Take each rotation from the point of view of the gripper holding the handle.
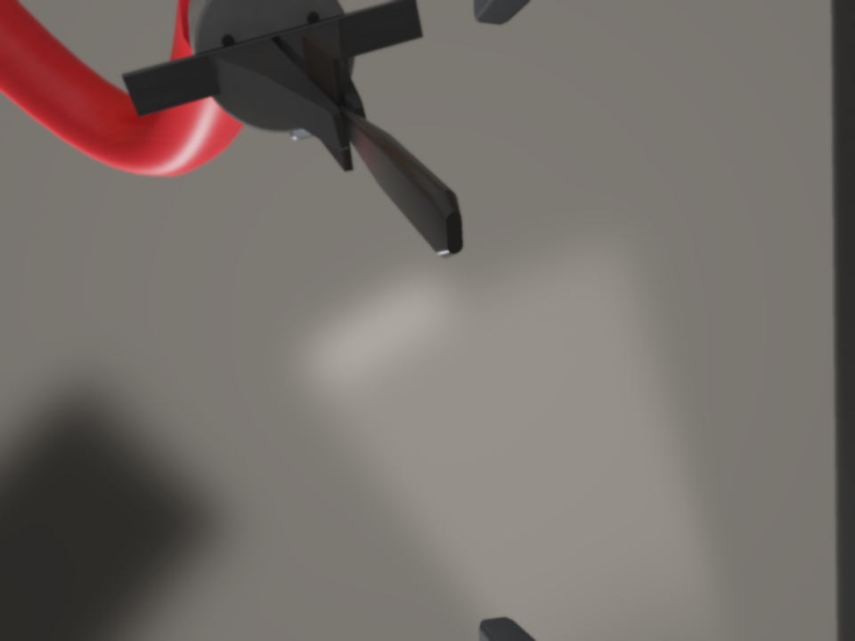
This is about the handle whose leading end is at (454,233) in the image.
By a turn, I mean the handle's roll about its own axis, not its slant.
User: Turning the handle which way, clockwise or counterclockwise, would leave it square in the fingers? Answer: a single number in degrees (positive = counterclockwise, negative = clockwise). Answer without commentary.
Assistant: -7
